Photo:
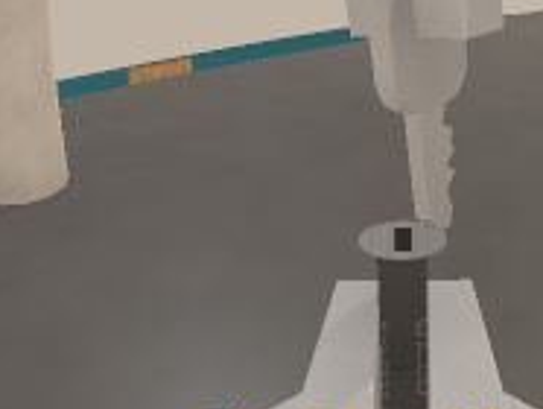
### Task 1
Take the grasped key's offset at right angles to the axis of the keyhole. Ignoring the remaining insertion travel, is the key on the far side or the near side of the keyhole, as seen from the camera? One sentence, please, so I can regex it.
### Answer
It is on the near side.

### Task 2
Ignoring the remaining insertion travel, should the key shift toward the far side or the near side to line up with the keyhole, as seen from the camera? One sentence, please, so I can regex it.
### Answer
It should shift toward the far side.

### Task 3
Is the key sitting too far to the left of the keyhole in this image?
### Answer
No

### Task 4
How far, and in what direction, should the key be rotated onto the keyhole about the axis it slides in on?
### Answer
35 degrees counterclockwise

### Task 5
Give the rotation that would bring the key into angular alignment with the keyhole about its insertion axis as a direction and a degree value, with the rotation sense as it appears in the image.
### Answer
anticlockwise 35 deg

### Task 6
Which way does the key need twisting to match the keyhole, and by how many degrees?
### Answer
Counterclockwise, 35°

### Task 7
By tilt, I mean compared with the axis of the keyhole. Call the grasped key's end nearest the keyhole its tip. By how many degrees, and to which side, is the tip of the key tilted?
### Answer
5° to the right
